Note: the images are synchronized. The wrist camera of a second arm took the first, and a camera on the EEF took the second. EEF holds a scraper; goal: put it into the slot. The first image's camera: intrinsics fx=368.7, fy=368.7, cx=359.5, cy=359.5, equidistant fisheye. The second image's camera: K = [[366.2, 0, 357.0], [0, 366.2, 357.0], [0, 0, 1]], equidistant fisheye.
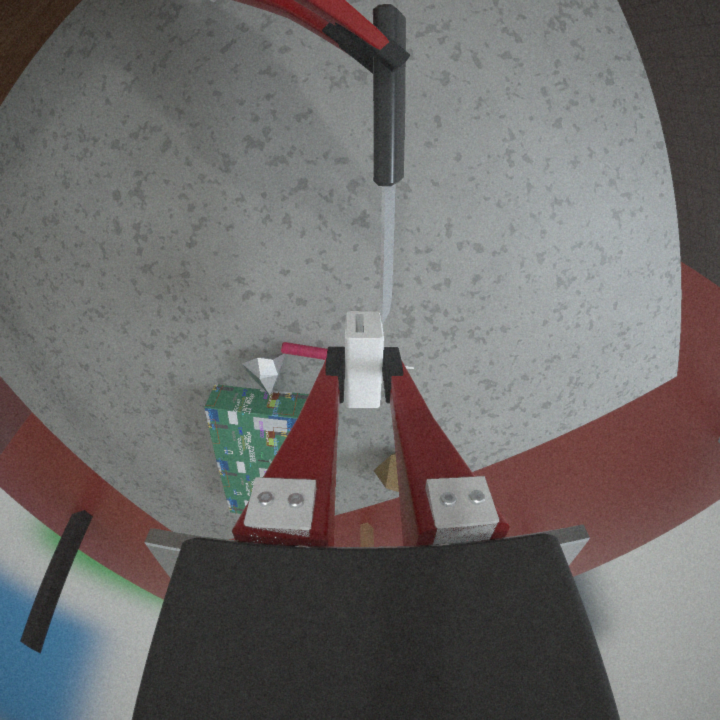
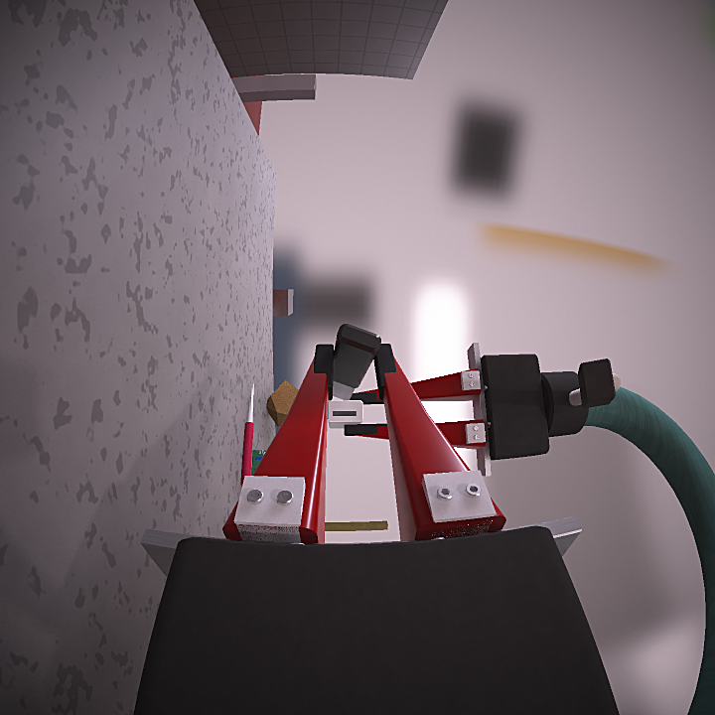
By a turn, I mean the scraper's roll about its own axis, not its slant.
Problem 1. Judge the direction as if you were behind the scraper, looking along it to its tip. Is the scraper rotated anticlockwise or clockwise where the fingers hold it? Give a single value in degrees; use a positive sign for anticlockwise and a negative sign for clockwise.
-20.1
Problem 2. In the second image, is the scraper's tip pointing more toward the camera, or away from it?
away
